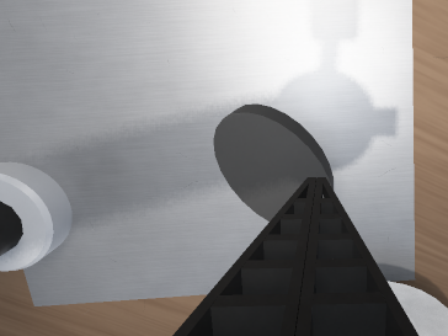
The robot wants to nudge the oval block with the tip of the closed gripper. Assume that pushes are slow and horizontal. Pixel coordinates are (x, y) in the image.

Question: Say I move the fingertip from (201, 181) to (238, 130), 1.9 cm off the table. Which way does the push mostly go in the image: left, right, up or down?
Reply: up

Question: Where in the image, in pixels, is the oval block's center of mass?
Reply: (278, 166)

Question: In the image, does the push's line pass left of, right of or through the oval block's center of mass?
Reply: Left of it

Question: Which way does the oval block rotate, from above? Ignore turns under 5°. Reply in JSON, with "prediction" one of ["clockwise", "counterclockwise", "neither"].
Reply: {"prediction": "clockwise"}
